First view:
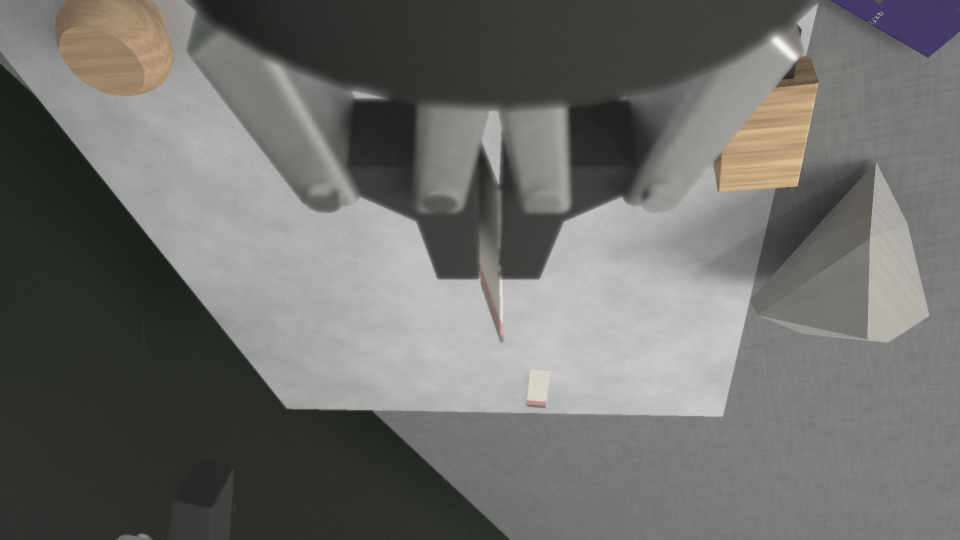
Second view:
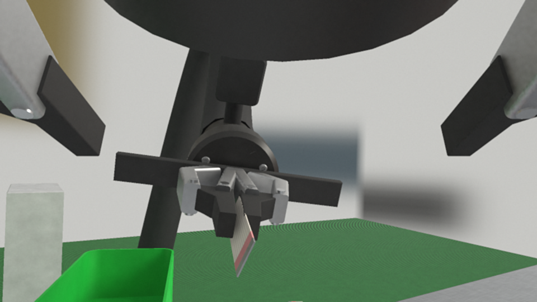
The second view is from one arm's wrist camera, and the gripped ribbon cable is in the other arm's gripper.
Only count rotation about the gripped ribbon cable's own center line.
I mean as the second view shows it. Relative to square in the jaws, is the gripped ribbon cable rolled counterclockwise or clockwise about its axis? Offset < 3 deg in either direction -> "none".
Clockwise
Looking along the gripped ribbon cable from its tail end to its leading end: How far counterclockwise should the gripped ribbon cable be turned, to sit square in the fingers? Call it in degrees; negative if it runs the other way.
-17
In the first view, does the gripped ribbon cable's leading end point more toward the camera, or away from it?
Away
